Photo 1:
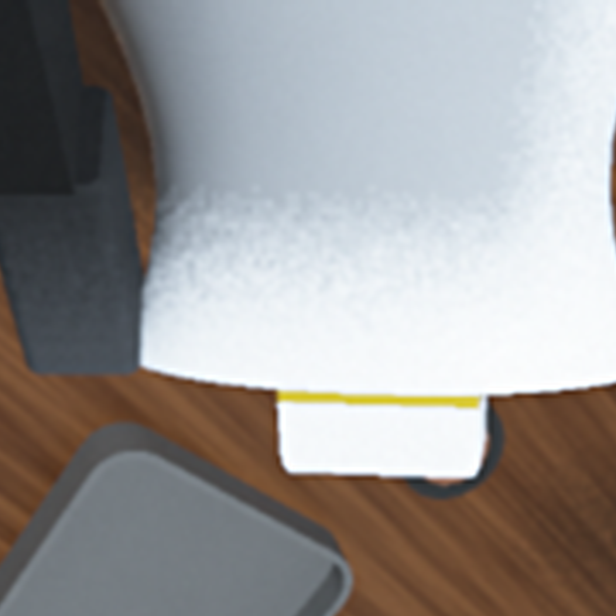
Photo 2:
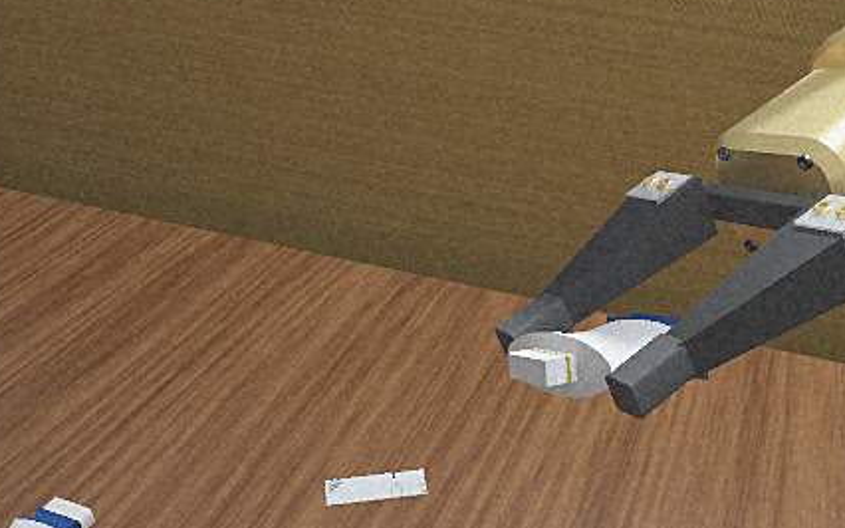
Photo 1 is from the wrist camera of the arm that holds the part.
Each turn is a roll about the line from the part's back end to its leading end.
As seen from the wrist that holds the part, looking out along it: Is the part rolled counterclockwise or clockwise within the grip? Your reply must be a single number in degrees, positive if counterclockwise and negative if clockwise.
-8

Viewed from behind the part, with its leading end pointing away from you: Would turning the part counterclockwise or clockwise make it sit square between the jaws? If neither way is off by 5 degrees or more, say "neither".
Counterclockwise

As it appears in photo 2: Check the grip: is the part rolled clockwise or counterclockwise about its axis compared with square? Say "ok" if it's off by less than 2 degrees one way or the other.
Counterclockwise

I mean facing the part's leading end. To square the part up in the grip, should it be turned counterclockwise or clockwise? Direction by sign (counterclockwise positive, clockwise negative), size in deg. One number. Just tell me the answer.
-8
